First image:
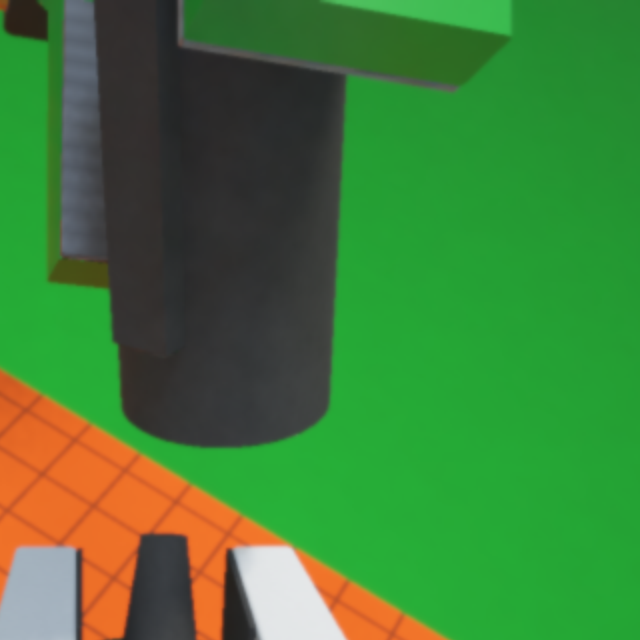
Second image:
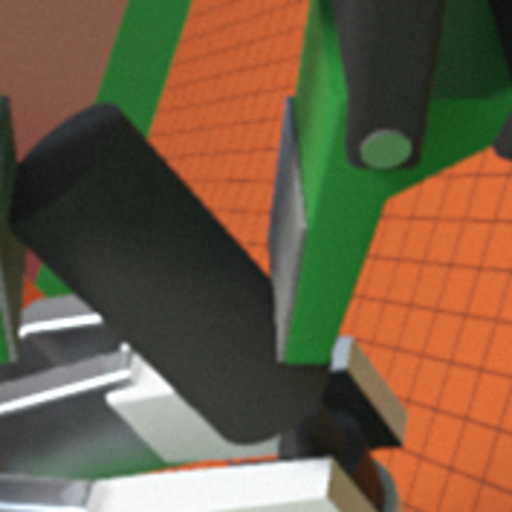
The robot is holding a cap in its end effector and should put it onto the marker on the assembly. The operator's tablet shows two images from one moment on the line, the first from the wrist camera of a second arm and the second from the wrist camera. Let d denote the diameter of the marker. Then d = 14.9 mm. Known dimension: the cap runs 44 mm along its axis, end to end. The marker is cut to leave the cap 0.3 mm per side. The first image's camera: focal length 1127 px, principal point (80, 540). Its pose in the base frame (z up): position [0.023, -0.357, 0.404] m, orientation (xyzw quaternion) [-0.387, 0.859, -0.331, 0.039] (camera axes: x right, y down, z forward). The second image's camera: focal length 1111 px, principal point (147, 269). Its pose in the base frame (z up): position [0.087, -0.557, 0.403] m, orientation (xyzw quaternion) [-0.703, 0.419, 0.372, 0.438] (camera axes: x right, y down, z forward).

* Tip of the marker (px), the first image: (163, 535)
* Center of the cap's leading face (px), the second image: (272, 387)
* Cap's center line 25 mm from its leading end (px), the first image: (224, 119)
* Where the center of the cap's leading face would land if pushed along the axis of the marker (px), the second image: (291, 436)
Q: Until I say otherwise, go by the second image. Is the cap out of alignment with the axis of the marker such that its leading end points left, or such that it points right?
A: Right
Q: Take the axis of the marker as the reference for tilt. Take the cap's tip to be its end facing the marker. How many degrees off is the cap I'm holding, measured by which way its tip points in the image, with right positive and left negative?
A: 18.5°
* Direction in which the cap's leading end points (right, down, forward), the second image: [0.62, 0.64, 0.45]
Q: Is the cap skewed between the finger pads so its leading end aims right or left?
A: Right
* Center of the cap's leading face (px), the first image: (224, 403)
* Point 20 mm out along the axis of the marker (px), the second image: (277, 324)
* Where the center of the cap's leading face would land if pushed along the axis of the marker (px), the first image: (218, 538)
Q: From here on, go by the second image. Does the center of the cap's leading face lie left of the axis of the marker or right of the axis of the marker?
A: Left
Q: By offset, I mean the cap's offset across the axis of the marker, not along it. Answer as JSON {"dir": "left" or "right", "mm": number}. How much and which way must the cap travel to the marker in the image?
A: {"dir": "right", "mm": 3.5}
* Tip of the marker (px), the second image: (306, 406)
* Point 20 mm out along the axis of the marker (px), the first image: (172, 321)
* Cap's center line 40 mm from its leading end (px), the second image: (78, 184)
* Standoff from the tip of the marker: 12.6 mm
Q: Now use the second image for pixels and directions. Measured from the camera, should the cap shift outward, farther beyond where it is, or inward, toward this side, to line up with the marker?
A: Outward
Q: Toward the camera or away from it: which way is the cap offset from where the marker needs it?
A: Toward
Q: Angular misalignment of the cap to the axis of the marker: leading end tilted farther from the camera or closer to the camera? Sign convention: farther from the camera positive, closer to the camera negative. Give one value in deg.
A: -16.1
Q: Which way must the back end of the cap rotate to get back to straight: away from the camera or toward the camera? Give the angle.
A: Toward the camera, 16.1°
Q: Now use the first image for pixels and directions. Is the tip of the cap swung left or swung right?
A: It's swung right.
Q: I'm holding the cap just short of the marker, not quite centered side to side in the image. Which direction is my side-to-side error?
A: Rightward.
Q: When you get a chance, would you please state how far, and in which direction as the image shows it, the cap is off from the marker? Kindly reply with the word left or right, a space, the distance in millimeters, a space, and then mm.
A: right 5.1 mm
